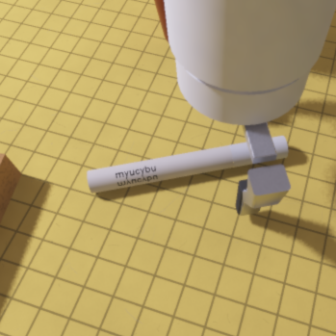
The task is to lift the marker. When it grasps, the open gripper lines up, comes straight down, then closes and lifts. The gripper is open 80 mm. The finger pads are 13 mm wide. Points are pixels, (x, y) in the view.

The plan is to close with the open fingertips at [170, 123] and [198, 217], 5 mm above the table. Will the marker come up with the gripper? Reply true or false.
true
